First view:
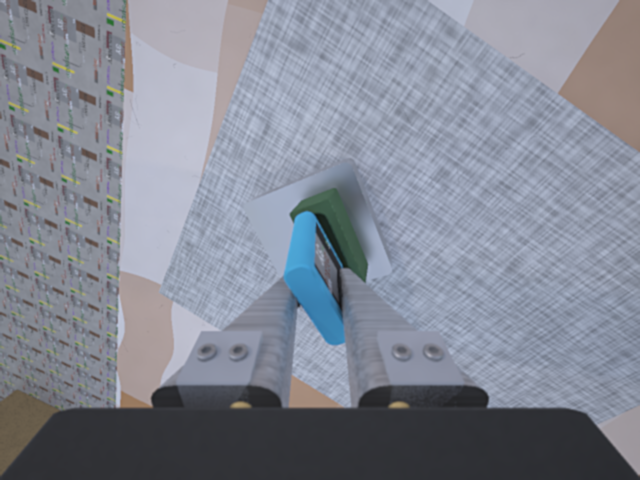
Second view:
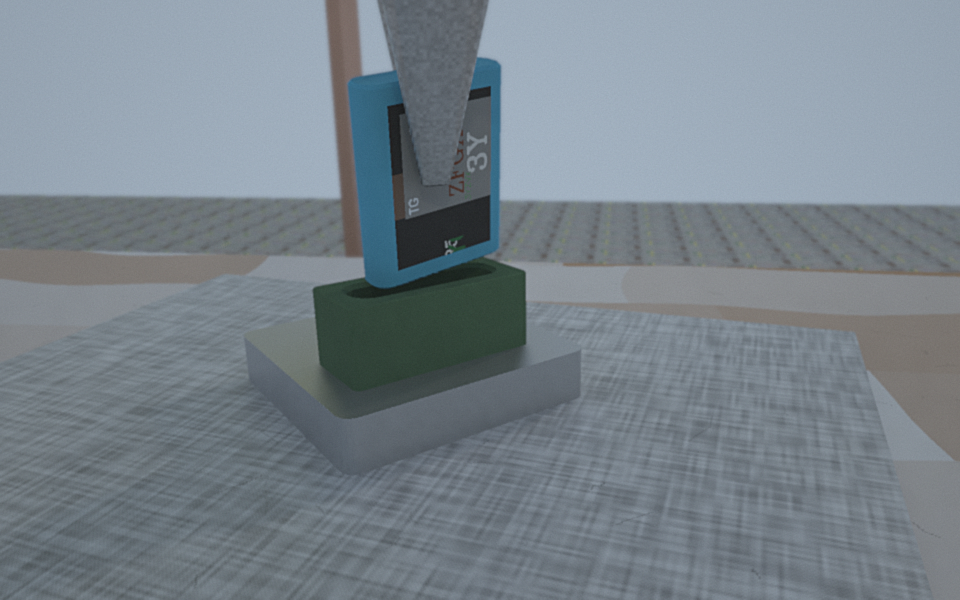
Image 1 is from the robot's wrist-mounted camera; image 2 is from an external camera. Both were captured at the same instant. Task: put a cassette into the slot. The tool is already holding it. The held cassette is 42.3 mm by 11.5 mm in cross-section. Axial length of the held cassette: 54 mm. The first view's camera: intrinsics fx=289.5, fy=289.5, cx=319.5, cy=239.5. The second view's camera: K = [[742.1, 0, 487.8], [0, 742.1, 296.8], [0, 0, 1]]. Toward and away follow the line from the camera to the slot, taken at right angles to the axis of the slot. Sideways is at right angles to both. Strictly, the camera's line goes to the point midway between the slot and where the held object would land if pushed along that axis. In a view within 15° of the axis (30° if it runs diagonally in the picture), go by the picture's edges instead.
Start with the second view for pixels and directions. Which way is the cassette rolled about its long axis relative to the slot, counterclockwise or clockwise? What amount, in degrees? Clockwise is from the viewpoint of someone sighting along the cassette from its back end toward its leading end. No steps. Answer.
counterclockwise, 2 degrees

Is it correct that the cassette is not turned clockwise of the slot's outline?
Yes

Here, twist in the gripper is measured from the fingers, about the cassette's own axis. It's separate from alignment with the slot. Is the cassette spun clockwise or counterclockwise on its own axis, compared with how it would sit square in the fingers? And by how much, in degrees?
counterclockwise, 27 degrees

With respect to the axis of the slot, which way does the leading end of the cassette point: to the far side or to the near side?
far side

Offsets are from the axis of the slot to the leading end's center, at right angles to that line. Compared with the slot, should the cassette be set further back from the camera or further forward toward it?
Further forward
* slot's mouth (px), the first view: (328, 250)
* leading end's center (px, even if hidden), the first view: (319, 244)
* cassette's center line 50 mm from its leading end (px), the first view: (319, 303)
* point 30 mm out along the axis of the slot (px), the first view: (316, 278)
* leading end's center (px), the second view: (434, 263)
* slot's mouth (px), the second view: (422, 278)
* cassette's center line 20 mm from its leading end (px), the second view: (432, 197)
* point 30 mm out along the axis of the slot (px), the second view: (417, 170)
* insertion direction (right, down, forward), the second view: [0.02, 0.95, 0.30]
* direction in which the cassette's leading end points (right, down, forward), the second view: [0.00, 0.87, 0.50]
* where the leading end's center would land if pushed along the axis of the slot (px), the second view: (435, 273)
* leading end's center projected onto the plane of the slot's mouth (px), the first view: (320, 242)
